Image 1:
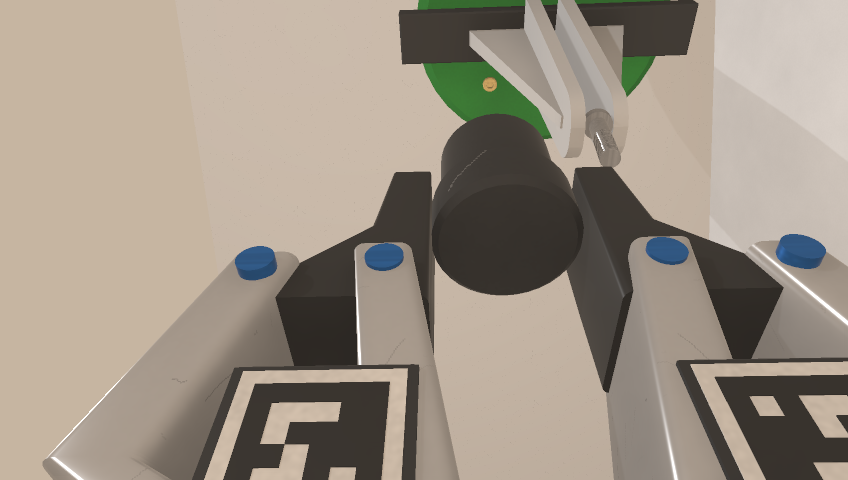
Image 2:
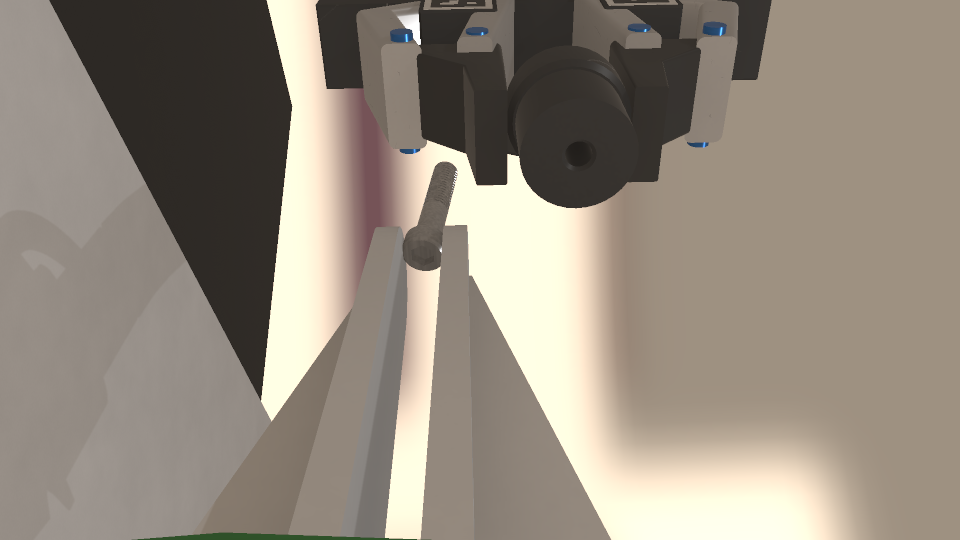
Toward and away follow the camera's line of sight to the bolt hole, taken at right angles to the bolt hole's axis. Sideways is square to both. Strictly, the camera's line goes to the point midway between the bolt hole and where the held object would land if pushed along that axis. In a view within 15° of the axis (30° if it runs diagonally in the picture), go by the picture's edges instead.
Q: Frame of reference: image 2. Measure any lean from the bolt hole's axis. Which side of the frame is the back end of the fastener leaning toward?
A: Left
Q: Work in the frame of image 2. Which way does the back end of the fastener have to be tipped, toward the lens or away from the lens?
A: Toward the lens
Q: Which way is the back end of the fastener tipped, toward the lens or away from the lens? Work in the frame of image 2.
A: Away from the lens
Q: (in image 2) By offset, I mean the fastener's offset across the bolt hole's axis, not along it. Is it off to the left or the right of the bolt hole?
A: left
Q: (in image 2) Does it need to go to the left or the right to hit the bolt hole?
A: right
